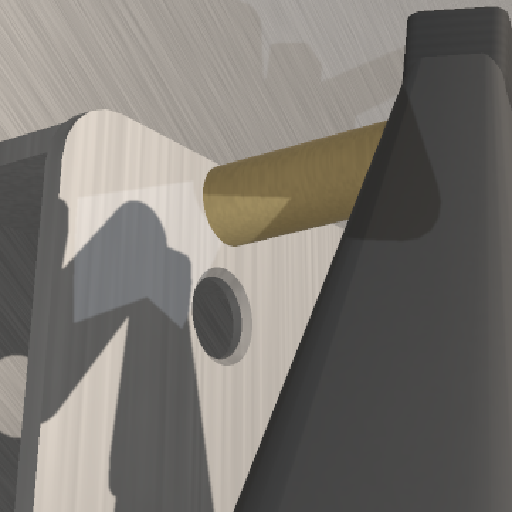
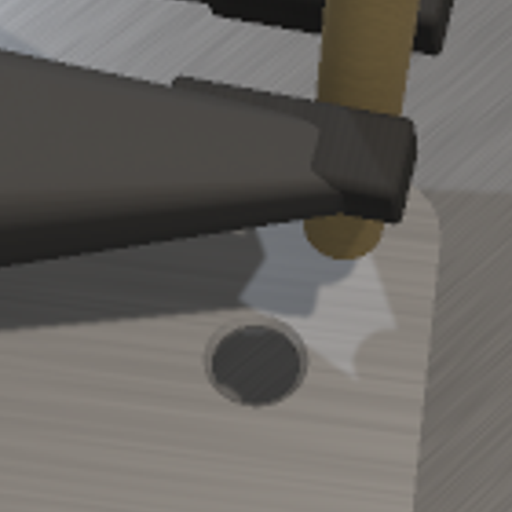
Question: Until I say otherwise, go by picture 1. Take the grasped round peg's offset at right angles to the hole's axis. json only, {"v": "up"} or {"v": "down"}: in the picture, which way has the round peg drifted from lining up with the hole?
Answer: {"v": "up"}

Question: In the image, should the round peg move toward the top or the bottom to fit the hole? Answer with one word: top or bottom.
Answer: bottom

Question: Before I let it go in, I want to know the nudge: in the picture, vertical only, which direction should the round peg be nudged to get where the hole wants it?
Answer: Down

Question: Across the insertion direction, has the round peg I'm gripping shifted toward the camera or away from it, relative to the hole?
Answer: It has shifted toward the camera.

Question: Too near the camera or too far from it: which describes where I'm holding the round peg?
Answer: Too near the camera.

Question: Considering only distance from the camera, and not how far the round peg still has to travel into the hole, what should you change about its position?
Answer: Move it farther from the camera
